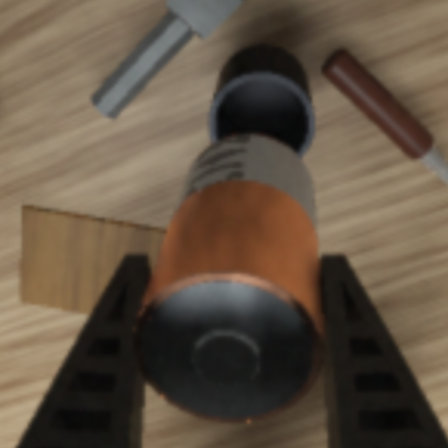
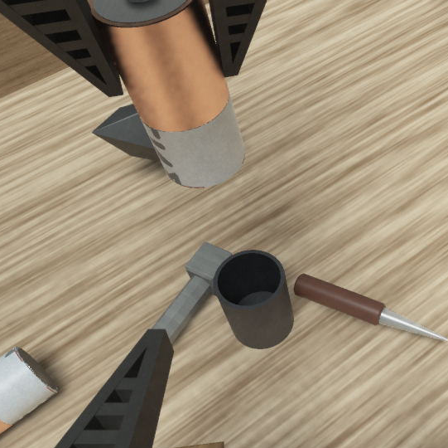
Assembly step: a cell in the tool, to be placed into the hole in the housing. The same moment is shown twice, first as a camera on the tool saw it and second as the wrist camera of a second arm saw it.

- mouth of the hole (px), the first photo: (261, 125)
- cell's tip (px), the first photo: (248, 196)
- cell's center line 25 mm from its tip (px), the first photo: (240, 260)
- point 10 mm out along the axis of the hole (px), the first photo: (261, 137)
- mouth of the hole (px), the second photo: (249, 278)
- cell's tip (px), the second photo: (205, 158)
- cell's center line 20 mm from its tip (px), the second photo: (185, 104)
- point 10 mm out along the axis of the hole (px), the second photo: (244, 264)
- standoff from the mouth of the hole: 60.0 mm
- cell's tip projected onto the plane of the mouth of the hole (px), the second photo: (241, 268)
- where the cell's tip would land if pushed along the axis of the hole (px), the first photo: (255, 103)
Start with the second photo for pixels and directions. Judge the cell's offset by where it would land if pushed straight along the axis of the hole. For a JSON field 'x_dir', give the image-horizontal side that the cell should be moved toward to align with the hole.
right
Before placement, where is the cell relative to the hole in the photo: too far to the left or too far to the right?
It's too far to the left.
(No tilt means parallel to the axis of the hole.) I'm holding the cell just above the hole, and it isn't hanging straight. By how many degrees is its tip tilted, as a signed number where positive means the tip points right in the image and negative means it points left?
2°
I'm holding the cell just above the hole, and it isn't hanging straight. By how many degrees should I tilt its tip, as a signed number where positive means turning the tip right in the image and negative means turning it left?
-2°
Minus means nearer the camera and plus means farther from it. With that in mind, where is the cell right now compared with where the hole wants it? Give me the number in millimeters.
+6.3 mm
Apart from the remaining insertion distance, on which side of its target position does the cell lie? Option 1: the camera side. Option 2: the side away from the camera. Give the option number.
2
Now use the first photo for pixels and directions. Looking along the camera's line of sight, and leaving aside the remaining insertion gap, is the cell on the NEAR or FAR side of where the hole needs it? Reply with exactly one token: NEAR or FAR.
NEAR
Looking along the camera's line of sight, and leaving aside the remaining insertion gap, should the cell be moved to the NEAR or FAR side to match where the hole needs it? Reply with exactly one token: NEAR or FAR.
FAR
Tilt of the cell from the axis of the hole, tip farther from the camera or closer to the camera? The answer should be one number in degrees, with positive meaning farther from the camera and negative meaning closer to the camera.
0
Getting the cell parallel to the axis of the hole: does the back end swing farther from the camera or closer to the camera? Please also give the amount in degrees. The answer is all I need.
0°
